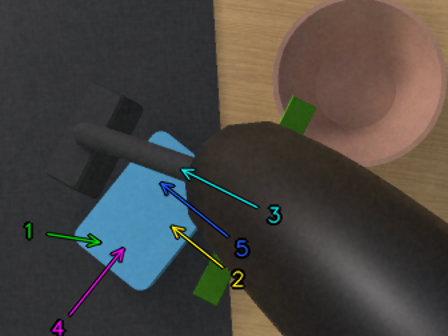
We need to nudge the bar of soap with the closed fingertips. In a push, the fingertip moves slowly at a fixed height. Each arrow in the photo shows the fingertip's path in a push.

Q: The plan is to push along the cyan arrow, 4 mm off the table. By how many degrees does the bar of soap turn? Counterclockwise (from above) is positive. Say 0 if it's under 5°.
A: 28
